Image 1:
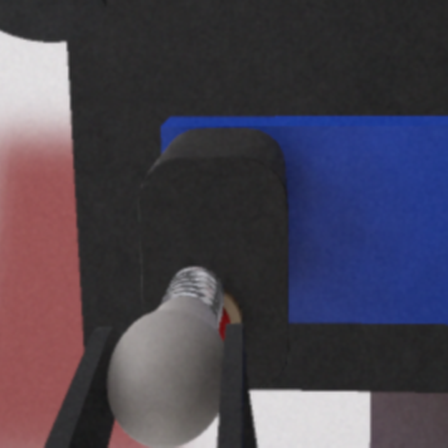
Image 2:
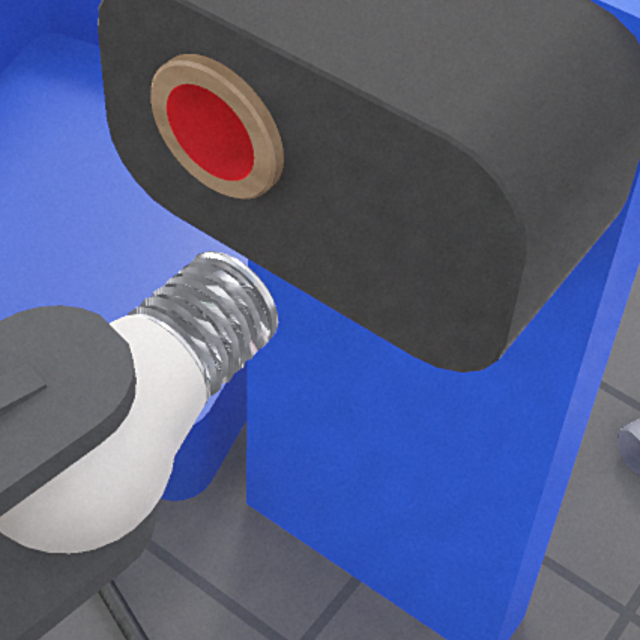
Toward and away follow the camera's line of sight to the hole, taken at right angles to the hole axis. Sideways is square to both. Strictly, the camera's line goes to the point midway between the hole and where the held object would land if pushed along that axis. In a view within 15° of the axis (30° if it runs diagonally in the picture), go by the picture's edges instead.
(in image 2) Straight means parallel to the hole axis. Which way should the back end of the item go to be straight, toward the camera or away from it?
Away from the camera, by 2°.
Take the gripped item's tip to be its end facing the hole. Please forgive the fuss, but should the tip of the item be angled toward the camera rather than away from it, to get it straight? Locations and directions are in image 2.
Yes
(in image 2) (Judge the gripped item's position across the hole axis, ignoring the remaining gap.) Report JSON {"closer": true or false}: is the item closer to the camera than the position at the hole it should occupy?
{"closer": true}
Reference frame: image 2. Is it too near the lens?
Yes
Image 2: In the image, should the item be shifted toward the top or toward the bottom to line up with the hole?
Toward the top
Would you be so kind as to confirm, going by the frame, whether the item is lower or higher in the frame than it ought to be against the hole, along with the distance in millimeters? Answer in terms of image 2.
Lower, 15.3 mm
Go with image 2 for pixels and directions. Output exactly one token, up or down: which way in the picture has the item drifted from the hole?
down
